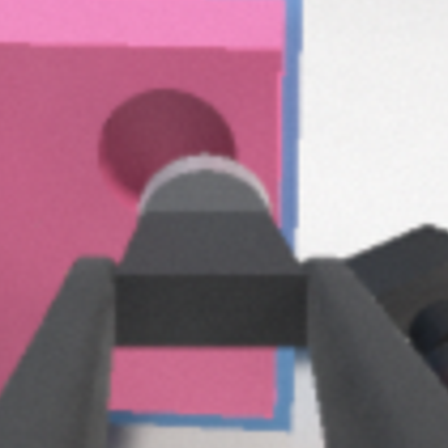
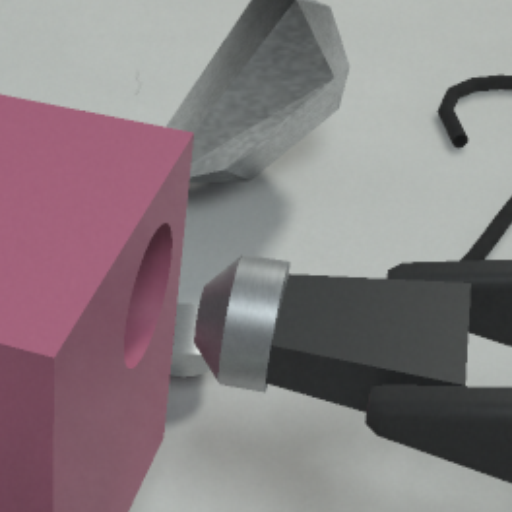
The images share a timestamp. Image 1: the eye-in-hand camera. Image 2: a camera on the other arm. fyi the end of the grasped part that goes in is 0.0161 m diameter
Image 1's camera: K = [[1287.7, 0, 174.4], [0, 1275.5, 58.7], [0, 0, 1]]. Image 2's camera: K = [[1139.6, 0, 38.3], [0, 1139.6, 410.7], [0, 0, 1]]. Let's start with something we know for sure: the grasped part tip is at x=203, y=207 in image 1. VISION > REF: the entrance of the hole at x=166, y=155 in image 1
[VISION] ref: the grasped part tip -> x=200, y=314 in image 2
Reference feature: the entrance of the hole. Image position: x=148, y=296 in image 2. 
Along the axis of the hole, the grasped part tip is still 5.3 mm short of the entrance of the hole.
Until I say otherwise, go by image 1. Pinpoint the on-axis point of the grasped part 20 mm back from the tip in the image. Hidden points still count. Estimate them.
x=207, y=270
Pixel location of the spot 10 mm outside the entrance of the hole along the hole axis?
x=158, y=182
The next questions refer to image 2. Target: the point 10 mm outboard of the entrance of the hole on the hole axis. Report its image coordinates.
x=230, y=316
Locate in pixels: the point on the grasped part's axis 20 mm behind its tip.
x=366, y=342
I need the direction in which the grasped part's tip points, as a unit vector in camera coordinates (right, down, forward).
[-0.96, -0.18, 0.23]
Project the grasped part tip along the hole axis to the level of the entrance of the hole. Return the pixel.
x=159, y=304
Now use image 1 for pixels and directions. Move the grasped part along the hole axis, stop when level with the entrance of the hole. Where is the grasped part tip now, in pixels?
x=206, y=192
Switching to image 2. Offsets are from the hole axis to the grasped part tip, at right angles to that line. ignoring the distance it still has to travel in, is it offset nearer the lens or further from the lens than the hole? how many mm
further from the lens, 7.0 mm
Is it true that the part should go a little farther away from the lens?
No
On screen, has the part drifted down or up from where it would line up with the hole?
Down
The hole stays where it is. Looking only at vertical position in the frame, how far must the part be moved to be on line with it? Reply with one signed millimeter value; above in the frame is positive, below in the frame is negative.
+0.6 mm
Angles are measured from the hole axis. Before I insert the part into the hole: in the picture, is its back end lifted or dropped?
Lifted
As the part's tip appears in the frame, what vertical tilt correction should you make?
Tip tilted up
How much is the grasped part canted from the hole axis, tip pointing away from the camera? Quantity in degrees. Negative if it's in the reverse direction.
-3
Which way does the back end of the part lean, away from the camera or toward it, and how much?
Away from the camera, 3 degrees.
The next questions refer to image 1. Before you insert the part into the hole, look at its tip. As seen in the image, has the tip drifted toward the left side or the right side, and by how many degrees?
The left side, 5 degrees
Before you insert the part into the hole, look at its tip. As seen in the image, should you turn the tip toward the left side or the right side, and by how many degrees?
The right side, 5 degrees
